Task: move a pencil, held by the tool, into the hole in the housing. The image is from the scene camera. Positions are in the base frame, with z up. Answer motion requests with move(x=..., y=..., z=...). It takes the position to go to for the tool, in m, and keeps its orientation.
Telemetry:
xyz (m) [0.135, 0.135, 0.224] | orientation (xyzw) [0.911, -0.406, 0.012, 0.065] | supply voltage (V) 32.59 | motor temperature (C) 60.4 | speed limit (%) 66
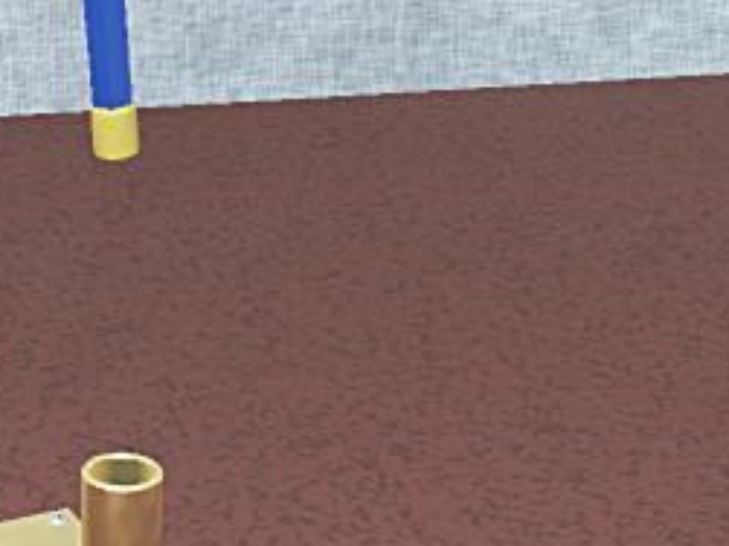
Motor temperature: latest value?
60.4 C
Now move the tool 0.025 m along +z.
move(x=0.135, y=0.135, z=0.249)
